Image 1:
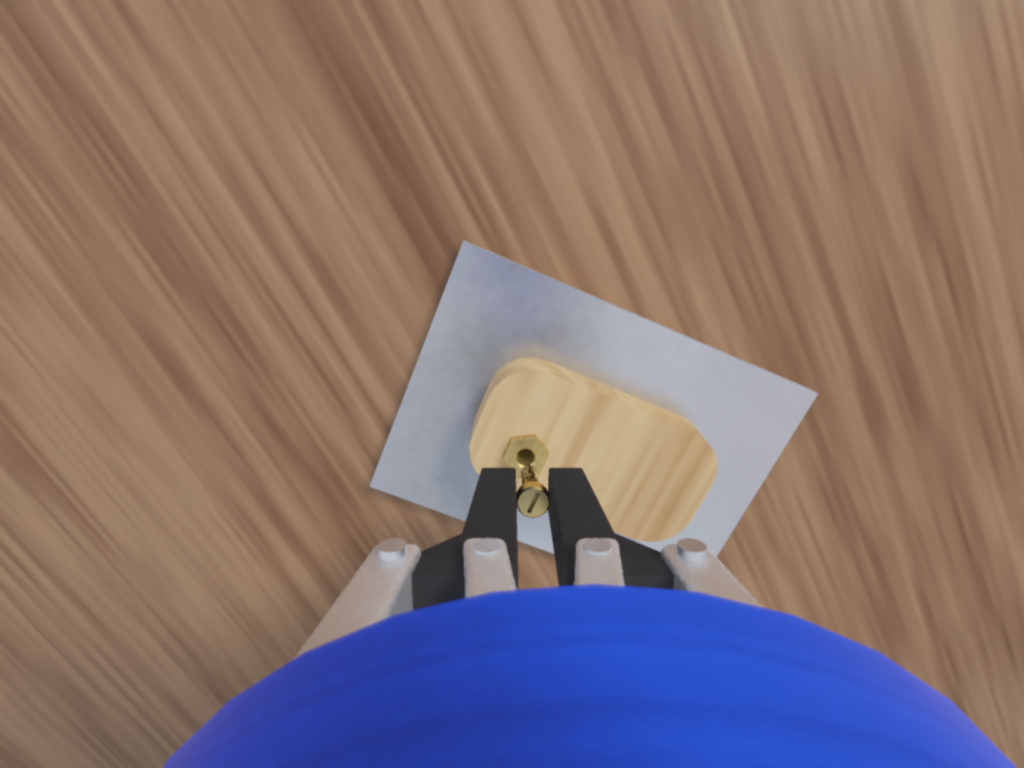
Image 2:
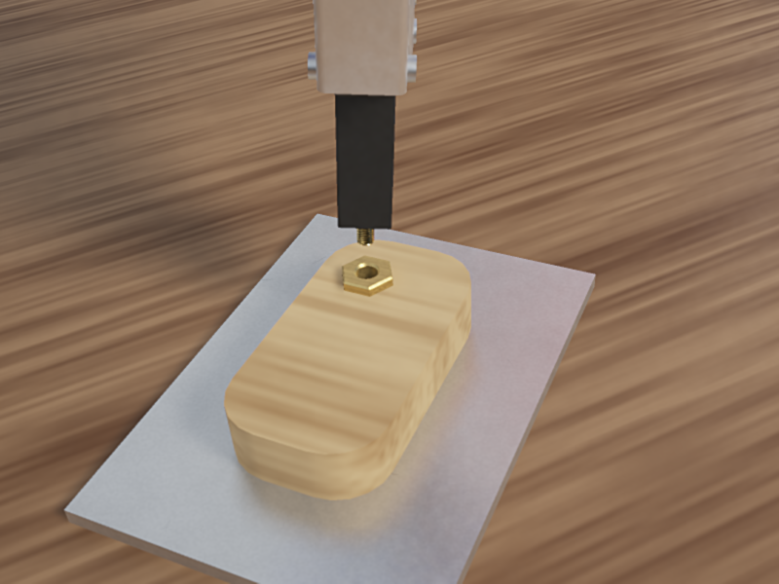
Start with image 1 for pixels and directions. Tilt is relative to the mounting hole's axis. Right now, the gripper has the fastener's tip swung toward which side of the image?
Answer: Left
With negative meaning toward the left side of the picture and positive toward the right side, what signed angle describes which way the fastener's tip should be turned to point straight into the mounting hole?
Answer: +2°
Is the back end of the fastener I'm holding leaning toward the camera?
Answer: Yes.
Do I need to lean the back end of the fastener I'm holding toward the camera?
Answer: No.
